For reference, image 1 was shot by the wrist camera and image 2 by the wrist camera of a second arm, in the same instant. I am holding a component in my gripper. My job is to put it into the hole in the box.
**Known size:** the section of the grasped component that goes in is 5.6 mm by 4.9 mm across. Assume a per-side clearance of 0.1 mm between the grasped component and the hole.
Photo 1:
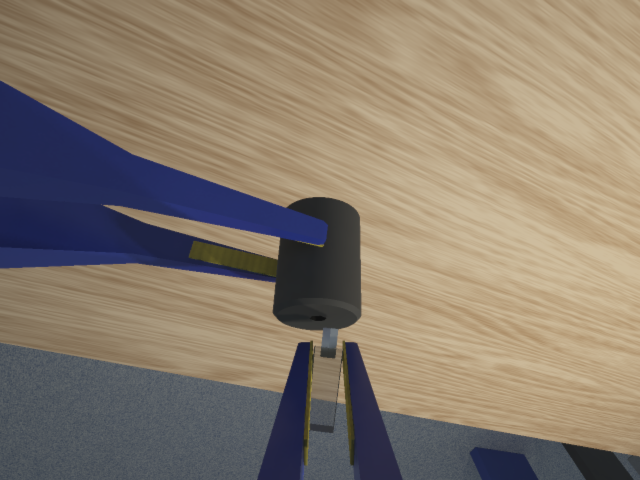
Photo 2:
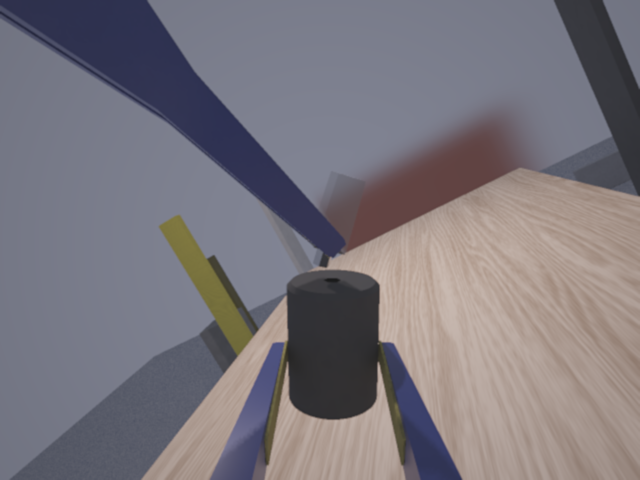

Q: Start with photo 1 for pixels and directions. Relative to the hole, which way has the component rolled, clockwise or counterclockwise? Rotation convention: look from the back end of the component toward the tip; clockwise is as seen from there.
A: Counterclockwise
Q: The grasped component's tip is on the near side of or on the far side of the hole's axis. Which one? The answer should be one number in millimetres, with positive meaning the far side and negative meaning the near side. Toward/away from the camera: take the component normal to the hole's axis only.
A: -2.7
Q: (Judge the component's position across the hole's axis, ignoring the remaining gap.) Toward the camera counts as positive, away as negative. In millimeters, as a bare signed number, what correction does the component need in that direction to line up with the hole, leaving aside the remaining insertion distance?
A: -2.7
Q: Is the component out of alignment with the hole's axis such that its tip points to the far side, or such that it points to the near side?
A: Near side
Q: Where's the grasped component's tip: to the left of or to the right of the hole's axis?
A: Right
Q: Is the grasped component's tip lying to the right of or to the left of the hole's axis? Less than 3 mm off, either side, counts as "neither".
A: Right
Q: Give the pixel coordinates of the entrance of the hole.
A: (317, 318)
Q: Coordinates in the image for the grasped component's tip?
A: (330, 328)
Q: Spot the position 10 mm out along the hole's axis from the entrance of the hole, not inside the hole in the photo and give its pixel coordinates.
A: (316, 348)
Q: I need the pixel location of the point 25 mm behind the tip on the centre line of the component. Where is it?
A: (322, 410)
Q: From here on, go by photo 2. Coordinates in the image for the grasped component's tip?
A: (320, 265)
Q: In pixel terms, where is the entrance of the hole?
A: (332, 280)
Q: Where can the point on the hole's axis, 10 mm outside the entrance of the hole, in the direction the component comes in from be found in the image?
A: (332, 249)
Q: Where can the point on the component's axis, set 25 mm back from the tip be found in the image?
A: (343, 191)
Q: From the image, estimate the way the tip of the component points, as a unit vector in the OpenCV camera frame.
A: [-0.29, 0.94, 0.18]
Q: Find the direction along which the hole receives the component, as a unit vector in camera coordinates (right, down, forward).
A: [0.00, 0.98, 0.19]
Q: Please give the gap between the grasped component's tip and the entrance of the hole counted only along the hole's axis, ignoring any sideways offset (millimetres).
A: 4.1 mm
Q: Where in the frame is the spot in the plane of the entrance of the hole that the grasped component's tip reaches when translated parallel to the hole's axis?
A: (320, 277)
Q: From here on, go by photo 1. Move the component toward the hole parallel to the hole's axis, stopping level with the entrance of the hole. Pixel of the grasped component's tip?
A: (331, 316)
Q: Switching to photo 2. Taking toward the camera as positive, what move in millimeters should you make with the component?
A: 3.5 mm
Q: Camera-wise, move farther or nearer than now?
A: Nearer
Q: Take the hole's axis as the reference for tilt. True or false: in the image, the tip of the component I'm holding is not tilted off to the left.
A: False
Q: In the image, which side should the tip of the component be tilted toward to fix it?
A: Right
